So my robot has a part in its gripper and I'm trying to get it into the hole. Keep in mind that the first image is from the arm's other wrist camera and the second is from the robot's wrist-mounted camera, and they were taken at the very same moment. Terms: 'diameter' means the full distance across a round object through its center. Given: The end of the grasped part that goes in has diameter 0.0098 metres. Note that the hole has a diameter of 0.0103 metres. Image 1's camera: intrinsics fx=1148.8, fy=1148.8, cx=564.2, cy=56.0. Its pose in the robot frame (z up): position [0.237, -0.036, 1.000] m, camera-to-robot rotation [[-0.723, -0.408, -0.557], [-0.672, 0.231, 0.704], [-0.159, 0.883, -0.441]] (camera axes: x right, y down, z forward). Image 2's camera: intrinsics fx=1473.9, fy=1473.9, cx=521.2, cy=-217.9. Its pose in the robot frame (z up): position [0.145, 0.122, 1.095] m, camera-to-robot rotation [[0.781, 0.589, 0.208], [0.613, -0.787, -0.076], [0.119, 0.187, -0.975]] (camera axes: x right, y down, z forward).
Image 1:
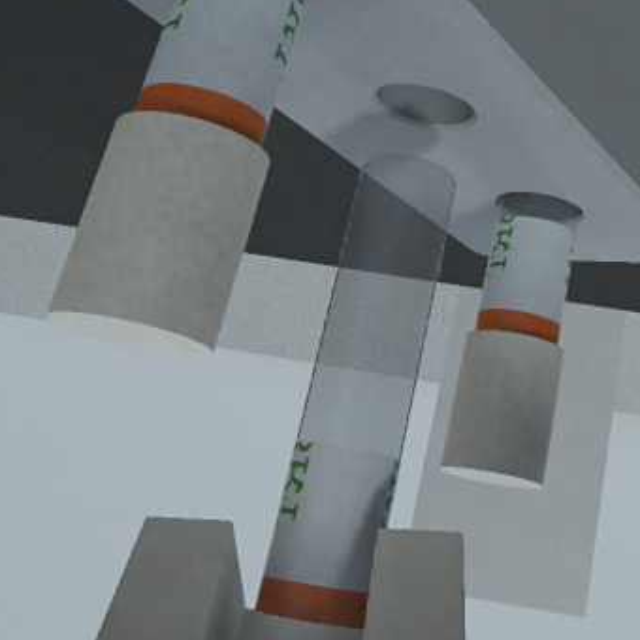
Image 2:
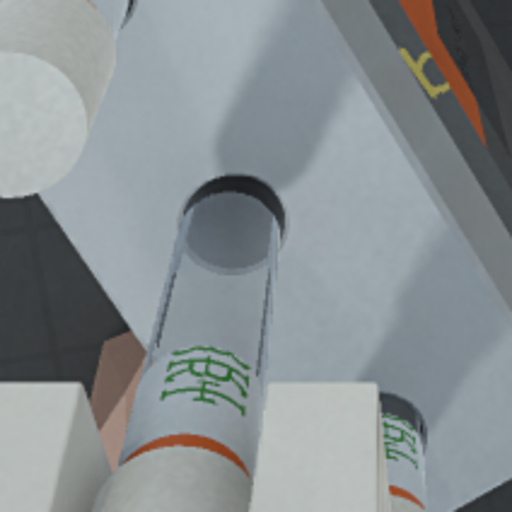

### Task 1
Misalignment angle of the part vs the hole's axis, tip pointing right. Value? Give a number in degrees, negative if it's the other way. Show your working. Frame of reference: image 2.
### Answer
Tip at x=229, y=234
30 mm back along its center line: x=195, y=420
If it were straight, that would be at x=200, y=425
The difference has a component of 5.1 px left
At about 13.26 px/mm, that's 5.1 / 13.26 = 0.4 mm
Its back end leans asin(0.4 / 30) = 1° that way, so its tip points right
Answer: 1
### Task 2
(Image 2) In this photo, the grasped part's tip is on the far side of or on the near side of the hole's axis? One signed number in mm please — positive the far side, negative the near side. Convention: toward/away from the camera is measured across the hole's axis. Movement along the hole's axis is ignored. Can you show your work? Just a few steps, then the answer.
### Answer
Image 2: tip at x=229, y=234, hole at x=233, y=224
Image 1: tip at x=410, y=170, hole at x=424, y=107
Let g be the gap along the axis, d the offset away from image 2's camera, and s the offset to the right in image 2
s ≈ -0.2 mm
In image 2 it looks 1.0 mm out along the axis: 0.46 g + 0.89 d = 1.0
In image 1 it looks 6.5 mm out along the axis: 0.93 g - 0.38 d - 0.02 s = 6.5
Solving: g = 6.1 mm, d = -2.1 mm
Answer: -2.1
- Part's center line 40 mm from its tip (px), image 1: x=316, y=597
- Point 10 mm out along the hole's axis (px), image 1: x=403, y=198
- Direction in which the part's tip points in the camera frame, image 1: [0.15, -0.89, 0.43]
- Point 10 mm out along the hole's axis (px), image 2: x=225, y=275
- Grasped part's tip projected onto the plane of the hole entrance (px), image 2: x=234, y=204
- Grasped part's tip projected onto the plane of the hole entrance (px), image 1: x=423, y=115
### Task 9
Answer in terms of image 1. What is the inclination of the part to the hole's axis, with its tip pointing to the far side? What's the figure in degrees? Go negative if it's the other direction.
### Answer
-1
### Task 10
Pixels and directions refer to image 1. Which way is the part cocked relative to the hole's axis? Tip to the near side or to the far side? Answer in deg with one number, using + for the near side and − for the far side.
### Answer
1
